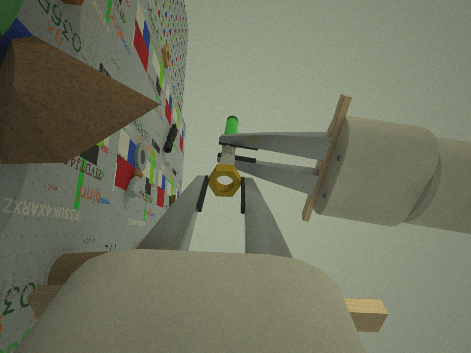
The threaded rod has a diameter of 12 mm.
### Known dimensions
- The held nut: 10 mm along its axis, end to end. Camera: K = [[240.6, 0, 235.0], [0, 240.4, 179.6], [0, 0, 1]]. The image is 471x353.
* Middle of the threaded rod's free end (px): [227, 161]
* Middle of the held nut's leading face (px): [225, 176]
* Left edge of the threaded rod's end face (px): [219, 160]
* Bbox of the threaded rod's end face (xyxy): [219, 154, 234, 168]
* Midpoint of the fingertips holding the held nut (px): [224, 179]
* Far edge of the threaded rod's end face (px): [226, 168]
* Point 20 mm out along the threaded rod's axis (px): [225, 173]
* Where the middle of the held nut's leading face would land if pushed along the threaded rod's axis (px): [227, 161]
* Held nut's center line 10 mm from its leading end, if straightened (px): [224, 184]
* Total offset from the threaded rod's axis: 0 mm
